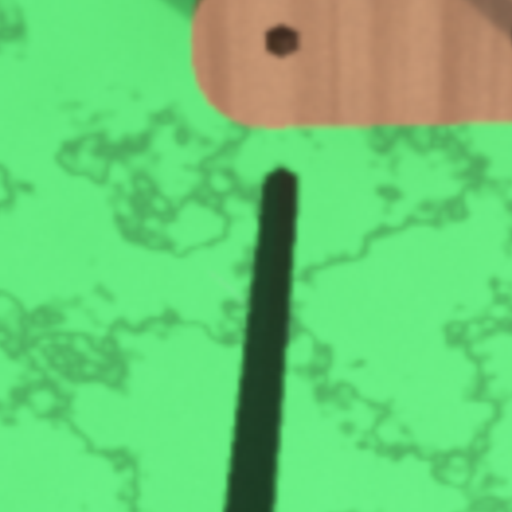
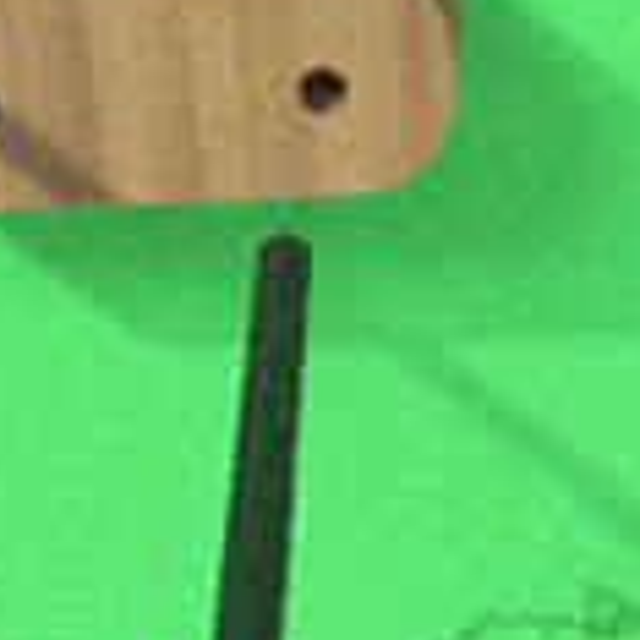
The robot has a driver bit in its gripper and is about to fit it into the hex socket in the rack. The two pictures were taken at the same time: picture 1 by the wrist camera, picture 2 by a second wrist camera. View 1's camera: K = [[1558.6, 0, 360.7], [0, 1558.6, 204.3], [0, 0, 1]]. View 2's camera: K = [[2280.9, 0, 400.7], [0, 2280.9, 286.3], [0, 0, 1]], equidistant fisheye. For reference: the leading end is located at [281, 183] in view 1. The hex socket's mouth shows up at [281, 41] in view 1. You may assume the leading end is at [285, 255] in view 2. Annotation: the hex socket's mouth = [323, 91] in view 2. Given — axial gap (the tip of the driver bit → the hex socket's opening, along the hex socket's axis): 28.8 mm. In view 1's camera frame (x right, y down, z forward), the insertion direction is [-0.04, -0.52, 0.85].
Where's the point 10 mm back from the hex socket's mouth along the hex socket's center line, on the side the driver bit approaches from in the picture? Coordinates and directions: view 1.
[281, 85]
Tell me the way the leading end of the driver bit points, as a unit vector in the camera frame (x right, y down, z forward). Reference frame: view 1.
[0.00, -0.47, 0.88]
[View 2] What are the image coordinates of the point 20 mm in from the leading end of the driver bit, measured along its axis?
[268, 431]
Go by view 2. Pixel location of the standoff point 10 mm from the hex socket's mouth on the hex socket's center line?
[311, 142]
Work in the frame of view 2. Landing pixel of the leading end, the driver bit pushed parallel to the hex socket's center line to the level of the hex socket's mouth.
[323, 91]
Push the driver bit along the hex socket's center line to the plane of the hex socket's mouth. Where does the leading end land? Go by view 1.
[281, 41]
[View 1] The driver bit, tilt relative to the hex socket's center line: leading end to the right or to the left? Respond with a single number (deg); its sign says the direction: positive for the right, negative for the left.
+3
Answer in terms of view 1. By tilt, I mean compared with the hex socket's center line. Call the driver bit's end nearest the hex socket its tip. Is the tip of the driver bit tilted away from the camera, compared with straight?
Yes
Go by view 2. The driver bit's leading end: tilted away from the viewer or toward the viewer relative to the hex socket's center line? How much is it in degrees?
toward, 3°
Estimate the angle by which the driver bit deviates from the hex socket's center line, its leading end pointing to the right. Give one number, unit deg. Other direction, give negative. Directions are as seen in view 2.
-3
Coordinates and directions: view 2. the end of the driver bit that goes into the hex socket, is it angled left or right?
left
